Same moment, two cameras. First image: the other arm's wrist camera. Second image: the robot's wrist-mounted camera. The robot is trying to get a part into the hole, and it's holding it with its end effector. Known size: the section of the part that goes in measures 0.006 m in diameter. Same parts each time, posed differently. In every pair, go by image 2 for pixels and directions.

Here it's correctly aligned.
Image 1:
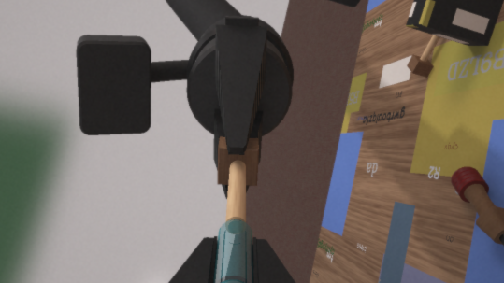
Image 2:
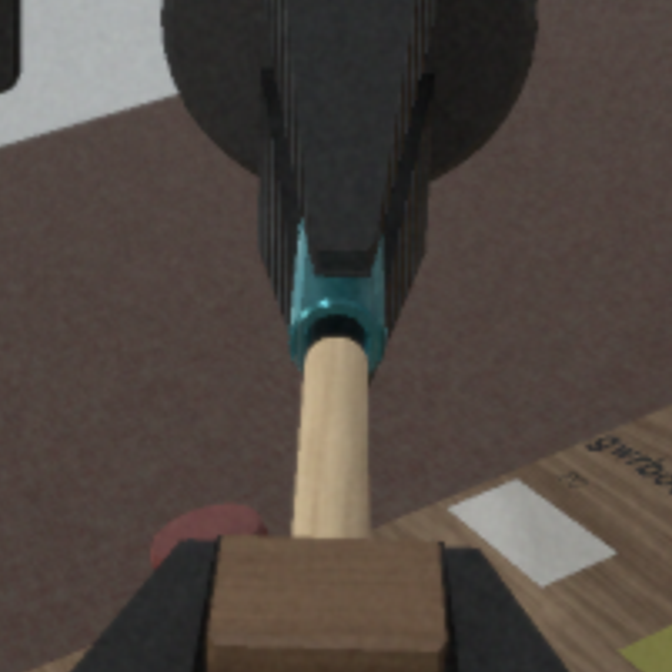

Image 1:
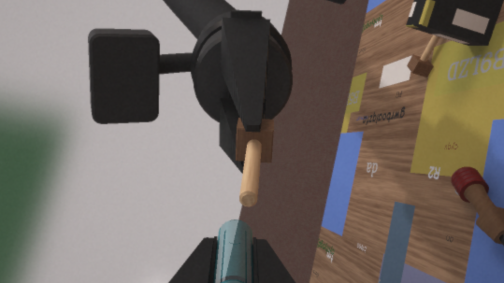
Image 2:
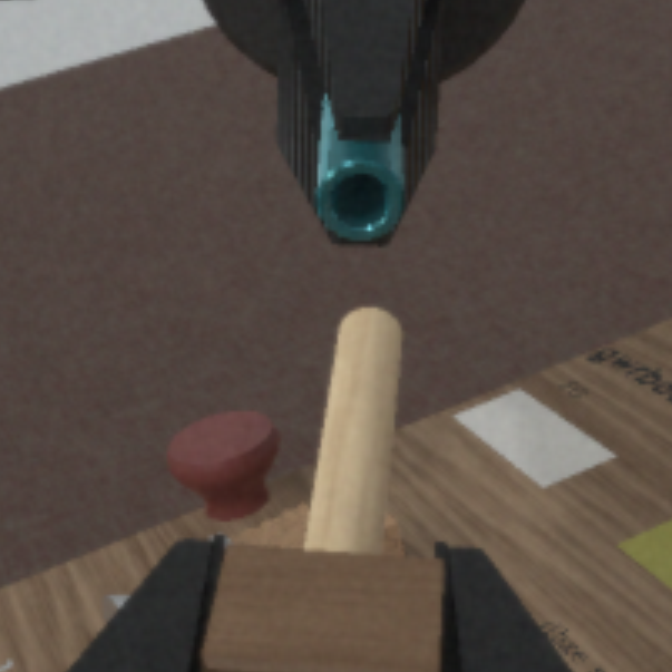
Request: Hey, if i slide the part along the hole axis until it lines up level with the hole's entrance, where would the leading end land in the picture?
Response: (370, 234)

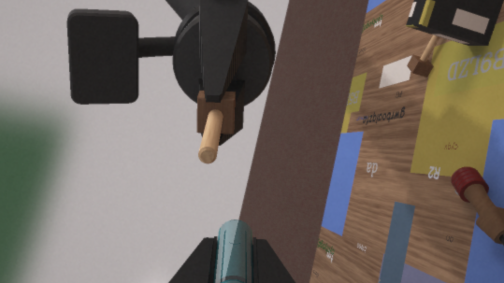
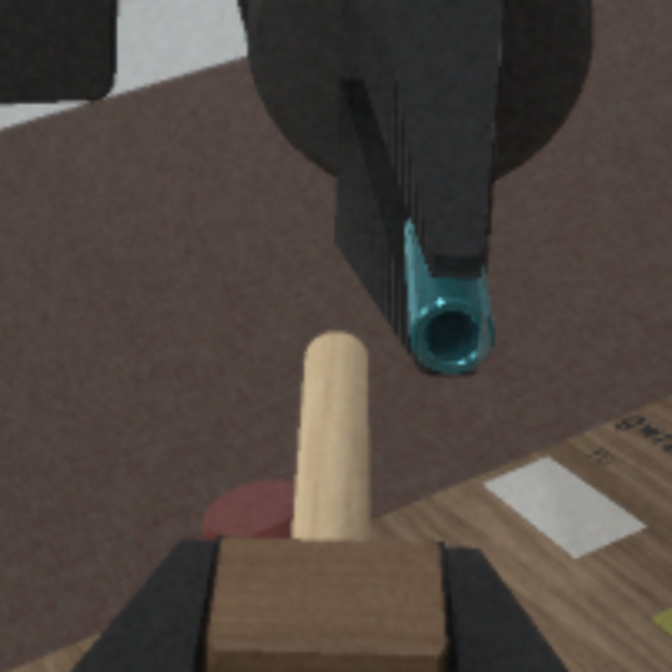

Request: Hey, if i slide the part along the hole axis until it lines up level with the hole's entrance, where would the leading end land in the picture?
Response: (340, 253)

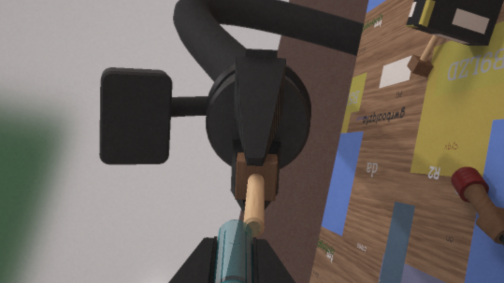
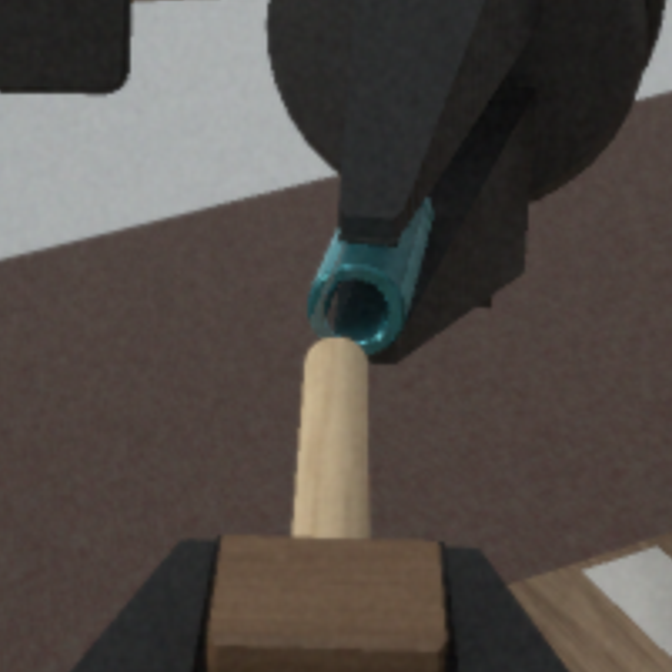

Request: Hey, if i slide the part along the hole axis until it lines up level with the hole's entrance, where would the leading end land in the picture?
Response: (337, 359)

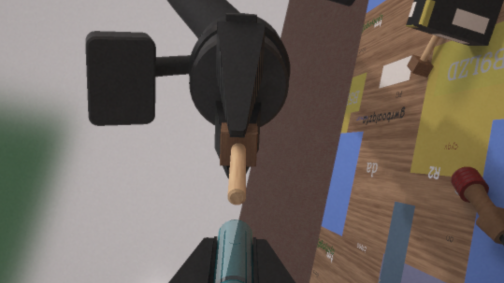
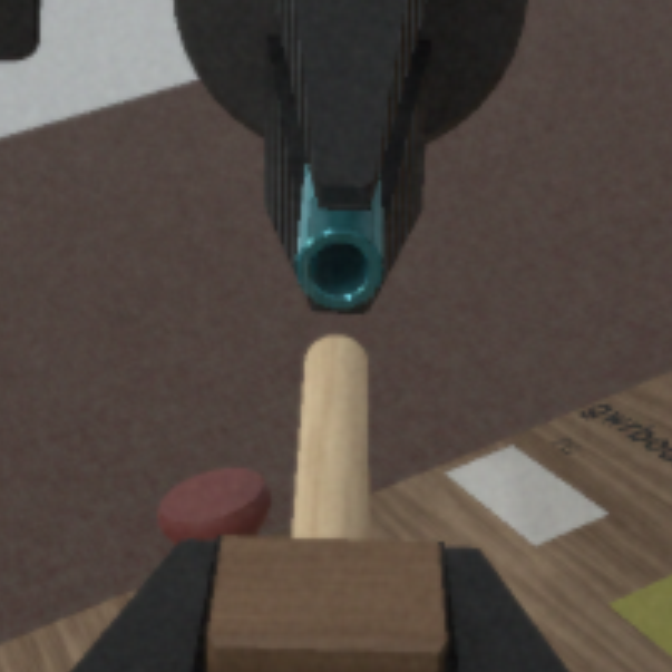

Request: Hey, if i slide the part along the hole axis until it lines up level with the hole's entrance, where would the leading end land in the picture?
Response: (339, 270)

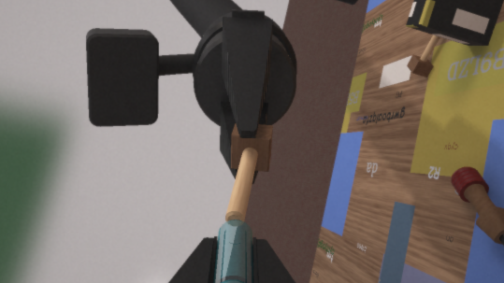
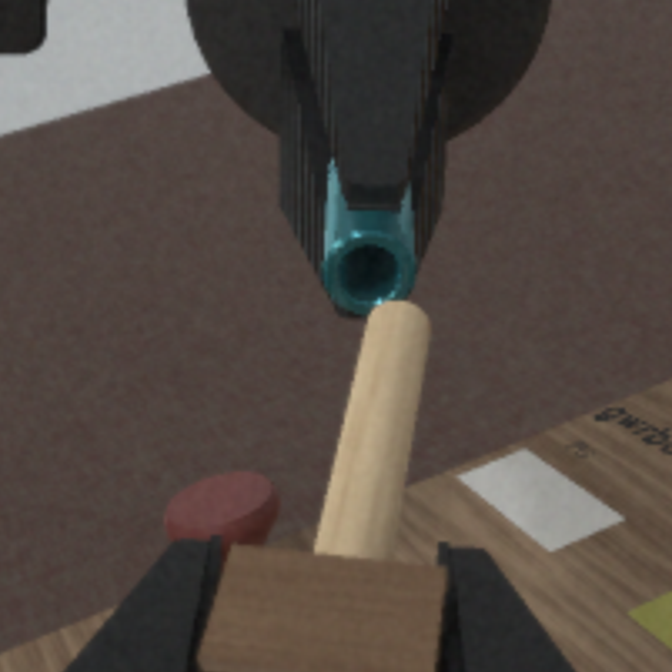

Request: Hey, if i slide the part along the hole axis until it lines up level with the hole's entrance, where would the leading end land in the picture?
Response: (397, 271)
